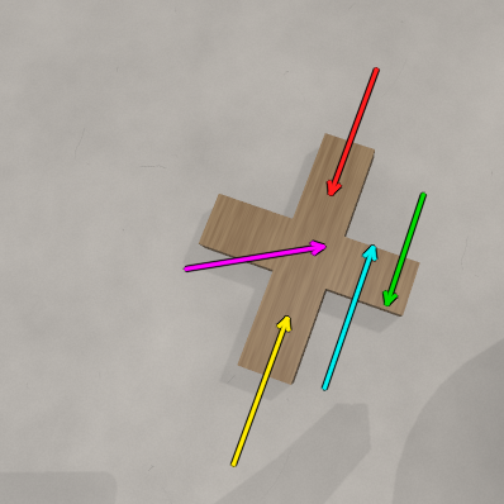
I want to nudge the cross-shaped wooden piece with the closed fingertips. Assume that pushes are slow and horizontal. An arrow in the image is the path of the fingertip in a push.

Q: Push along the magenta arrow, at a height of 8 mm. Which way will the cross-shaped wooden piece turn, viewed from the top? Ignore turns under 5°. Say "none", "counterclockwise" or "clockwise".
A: clockwise
